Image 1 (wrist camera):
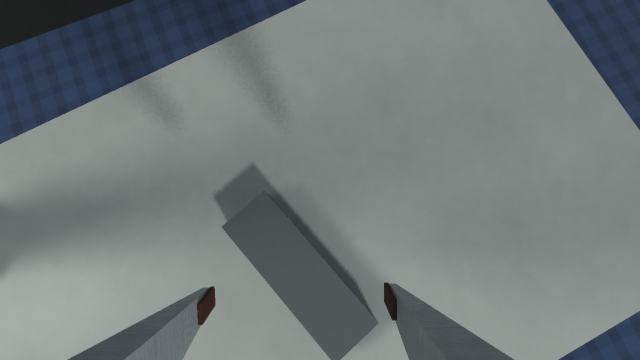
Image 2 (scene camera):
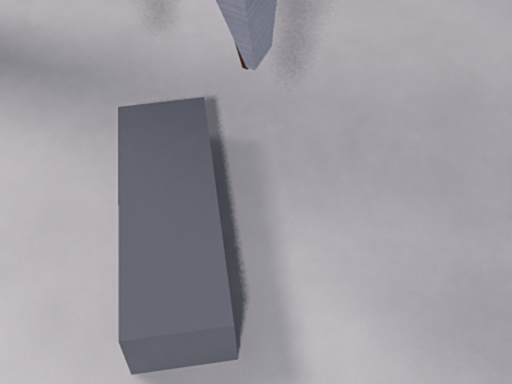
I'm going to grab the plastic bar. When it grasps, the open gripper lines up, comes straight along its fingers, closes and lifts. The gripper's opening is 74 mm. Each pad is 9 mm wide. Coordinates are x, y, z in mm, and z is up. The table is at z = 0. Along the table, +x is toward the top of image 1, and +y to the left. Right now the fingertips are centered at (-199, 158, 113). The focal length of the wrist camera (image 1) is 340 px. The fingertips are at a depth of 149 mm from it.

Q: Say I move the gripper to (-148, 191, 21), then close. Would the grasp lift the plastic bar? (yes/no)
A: no

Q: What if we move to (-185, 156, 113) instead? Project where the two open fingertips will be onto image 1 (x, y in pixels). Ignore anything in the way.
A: (221, 263) and (387, 260)

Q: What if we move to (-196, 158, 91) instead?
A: (229, 282) and (375, 279)

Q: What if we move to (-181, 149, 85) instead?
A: (249, 252) and (388, 249)
